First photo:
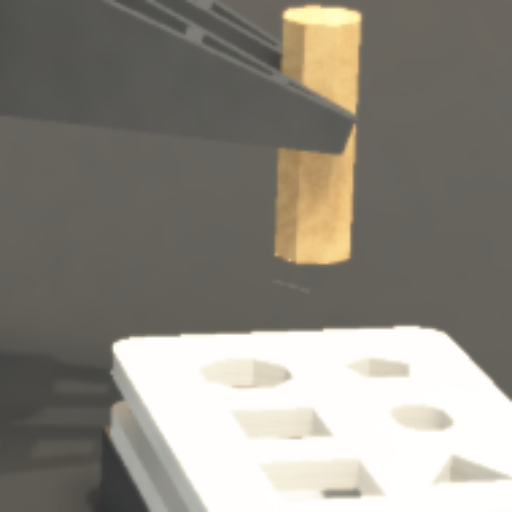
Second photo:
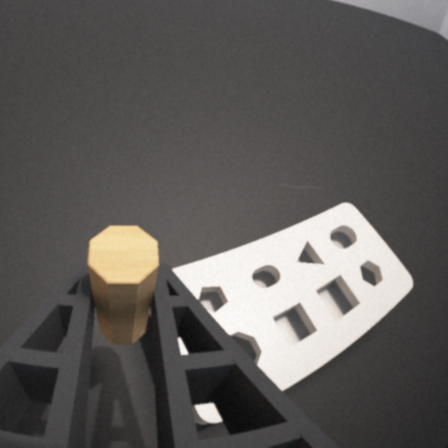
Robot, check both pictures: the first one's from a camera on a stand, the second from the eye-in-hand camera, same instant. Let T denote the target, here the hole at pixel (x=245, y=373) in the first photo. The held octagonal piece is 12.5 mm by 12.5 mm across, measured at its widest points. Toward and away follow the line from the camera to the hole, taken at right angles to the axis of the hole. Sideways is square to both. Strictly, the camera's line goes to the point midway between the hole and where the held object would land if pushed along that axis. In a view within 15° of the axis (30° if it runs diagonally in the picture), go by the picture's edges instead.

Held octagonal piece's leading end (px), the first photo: (312, 254)
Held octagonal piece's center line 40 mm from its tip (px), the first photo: (321, 23)
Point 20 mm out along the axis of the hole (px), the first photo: (250, 253)
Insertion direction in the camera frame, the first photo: [-0.01, 0.97, 0.26]
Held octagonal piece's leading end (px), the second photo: (122, 325)
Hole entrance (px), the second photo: (239, 352)
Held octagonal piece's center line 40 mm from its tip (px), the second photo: (123, 256)
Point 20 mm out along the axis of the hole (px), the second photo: (262, 333)
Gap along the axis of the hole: 9.3 mm
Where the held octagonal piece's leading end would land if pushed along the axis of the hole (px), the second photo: (122, 334)
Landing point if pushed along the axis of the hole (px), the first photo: (310, 306)
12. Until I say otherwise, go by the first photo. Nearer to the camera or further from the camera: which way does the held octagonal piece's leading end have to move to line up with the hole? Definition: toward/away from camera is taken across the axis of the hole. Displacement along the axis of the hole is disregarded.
Nearer
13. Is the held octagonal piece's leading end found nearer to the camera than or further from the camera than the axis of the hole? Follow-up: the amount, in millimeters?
Further, 36.5 mm
